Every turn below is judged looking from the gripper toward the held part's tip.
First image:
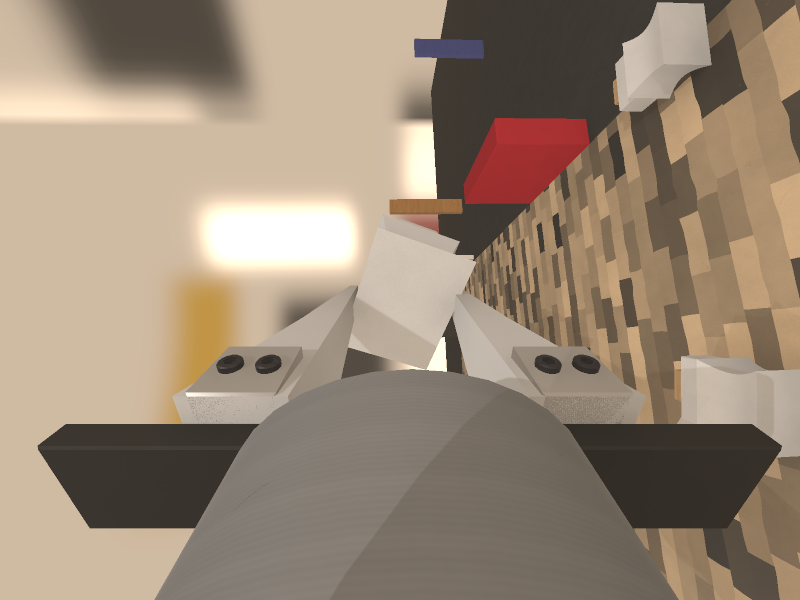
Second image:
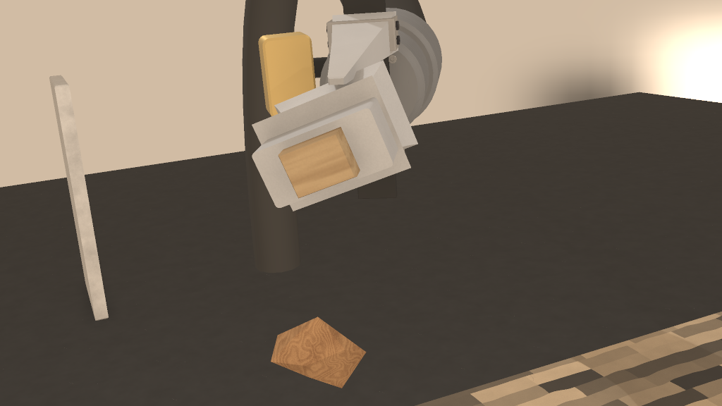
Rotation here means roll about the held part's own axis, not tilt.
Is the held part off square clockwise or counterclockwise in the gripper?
clockwise
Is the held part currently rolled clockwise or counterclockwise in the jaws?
clockwise
